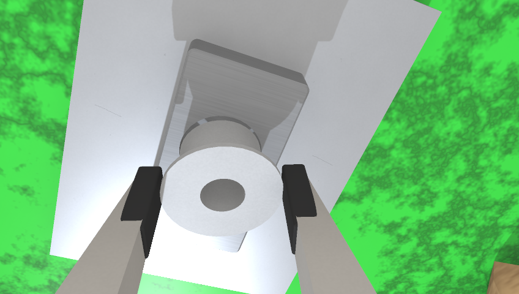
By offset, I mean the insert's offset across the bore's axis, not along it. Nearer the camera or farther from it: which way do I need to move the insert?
Farther from it.
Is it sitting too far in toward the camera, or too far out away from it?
Too far in toward the camera
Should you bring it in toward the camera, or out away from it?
Out away from it
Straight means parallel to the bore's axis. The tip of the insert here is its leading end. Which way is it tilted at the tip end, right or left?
left
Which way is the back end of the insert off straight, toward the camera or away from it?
Away from the camera, by 6.8°.
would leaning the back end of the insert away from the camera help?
no
